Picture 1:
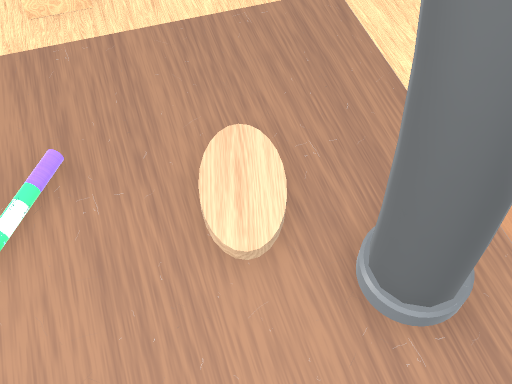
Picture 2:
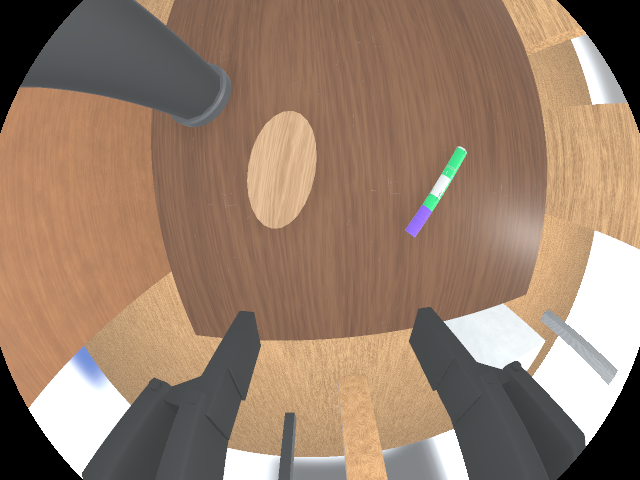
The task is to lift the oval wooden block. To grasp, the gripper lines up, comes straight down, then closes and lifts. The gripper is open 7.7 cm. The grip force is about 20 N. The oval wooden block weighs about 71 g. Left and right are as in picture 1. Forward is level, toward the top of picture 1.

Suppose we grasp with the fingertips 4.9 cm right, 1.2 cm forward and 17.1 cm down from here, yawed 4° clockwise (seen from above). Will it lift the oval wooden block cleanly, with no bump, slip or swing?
No.
